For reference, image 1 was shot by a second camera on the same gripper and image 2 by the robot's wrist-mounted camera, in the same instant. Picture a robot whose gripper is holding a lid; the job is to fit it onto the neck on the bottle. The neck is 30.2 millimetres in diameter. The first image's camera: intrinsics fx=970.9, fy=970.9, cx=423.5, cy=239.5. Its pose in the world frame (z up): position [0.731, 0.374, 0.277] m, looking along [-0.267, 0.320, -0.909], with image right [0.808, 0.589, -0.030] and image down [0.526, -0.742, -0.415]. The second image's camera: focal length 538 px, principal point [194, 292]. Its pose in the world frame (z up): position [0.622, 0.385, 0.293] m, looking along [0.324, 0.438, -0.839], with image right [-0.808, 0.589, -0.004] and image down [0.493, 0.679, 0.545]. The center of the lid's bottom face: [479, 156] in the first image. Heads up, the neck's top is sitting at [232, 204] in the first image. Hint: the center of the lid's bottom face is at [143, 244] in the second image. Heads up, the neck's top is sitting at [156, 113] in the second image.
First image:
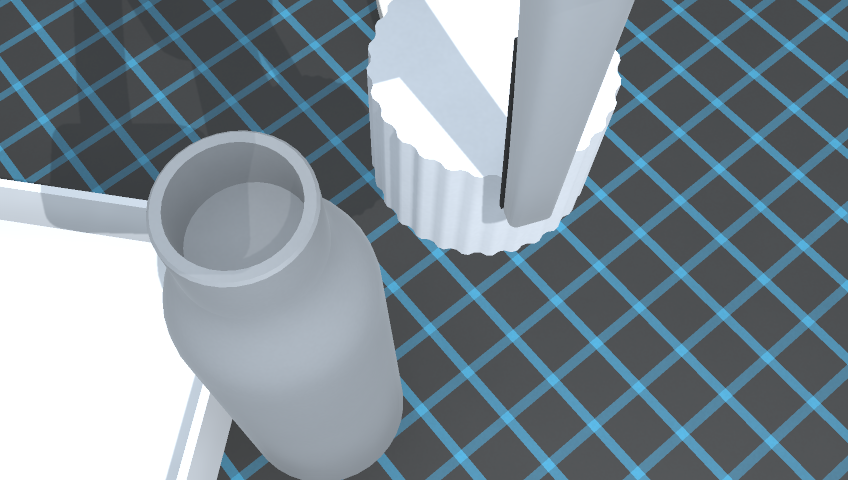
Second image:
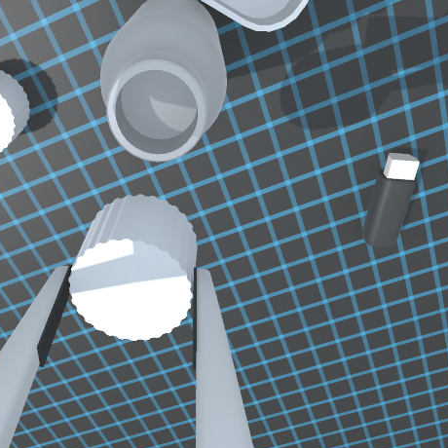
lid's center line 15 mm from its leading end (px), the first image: [486, 111]
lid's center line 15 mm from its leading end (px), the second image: [136, 268]
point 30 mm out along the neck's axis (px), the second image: [149, 145]
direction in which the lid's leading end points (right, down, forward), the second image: [0.06, -0.58, 0.82]
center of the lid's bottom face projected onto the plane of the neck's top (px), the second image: [143, 240]
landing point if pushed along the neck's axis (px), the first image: [478, 163]
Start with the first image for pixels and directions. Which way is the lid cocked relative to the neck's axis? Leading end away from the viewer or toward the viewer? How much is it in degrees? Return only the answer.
3° away
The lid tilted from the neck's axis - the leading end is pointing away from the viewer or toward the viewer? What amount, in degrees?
3° away
